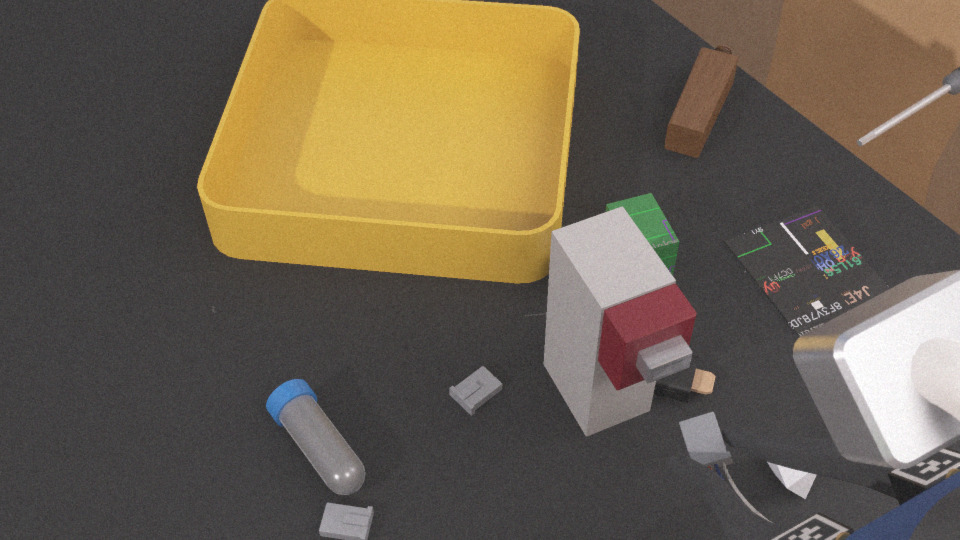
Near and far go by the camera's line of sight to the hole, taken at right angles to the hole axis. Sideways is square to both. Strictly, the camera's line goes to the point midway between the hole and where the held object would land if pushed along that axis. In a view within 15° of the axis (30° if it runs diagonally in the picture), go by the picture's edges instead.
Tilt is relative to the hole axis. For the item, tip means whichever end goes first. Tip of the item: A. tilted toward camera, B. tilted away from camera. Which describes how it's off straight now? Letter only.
B

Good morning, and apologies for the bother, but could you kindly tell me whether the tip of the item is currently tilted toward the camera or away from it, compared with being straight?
Away

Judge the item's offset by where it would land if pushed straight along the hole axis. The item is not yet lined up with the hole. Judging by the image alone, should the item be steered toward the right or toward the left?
Toward the right

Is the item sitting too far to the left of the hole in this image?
Yes

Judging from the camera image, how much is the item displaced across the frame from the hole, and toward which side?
2 mm toward the left

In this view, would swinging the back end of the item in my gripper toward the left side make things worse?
Yes

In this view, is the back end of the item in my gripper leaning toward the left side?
Yes

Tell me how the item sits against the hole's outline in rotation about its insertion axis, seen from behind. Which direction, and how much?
Counterclockwise, 19 degrees

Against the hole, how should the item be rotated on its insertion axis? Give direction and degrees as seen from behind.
Clockwise 19°

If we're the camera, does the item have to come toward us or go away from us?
toward us

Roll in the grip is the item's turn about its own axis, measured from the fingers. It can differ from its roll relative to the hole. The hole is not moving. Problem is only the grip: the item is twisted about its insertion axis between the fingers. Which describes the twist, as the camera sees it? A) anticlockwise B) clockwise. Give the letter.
A
